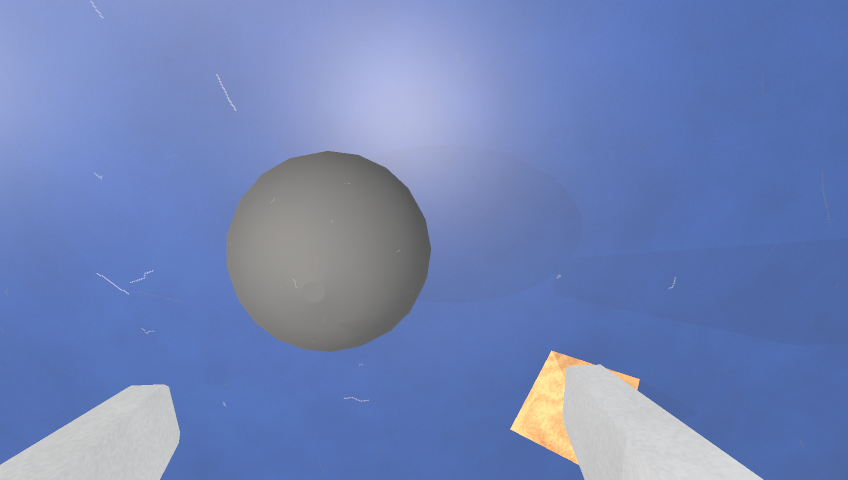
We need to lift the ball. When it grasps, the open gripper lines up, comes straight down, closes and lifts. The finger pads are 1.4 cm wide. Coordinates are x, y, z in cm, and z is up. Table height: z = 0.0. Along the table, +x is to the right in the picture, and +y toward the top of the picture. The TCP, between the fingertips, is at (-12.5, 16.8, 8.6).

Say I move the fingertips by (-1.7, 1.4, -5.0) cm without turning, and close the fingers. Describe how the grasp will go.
It's held firmly, and lifts cleanly.
